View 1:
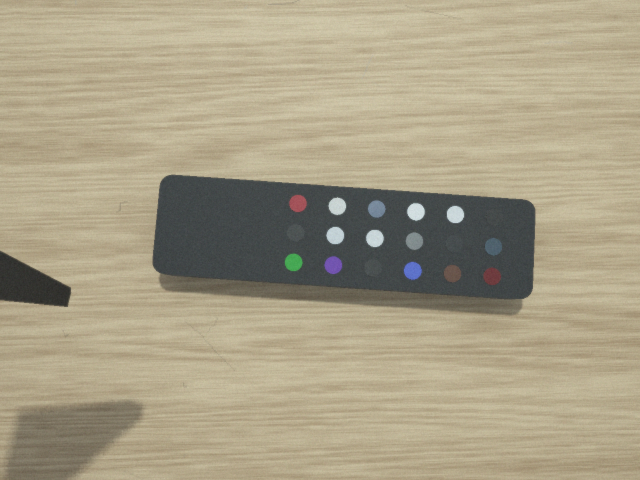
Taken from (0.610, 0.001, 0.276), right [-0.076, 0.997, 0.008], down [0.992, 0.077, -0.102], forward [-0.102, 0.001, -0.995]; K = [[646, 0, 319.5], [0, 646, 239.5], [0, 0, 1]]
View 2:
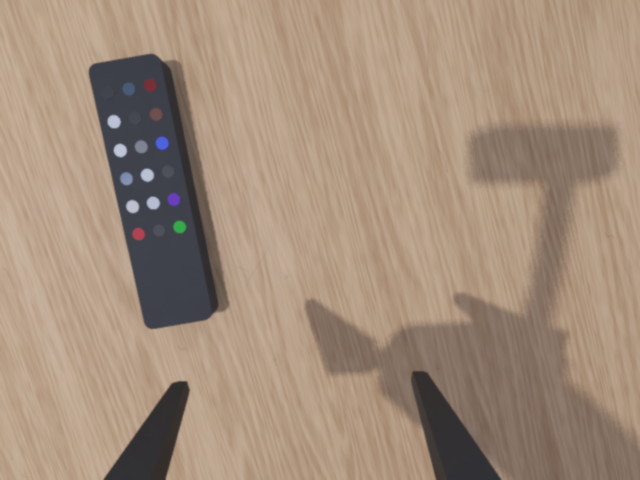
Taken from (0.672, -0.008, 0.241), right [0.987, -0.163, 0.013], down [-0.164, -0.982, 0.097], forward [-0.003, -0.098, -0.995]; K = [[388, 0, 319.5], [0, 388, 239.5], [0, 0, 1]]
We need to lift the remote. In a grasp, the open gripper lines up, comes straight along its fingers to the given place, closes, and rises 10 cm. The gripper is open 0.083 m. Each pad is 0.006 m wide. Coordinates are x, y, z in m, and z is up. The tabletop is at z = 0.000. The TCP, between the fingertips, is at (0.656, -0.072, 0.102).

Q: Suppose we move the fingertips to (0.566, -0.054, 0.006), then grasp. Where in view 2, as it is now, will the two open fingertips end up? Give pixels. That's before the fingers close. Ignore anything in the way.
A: (88, 307) and (223, 302)

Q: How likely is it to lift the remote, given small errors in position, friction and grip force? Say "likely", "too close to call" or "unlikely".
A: likely

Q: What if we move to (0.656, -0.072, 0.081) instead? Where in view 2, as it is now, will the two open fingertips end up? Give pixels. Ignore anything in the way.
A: (204, 362) and (399, 354)

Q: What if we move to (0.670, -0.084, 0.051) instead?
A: (253, 356) and (417, 349)

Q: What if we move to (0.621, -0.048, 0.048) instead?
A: (146, 301) and (311, 294)

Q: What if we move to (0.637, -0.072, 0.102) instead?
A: (139, 393) and (362, 384)

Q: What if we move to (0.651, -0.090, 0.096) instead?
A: (188, 424) and (401, 414)

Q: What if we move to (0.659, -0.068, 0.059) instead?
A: (221, 334) and (394, 327)

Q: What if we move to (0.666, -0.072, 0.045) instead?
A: (244, 330) and (404, 323)

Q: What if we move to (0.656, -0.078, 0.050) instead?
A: (224, 349) and (387, 342)
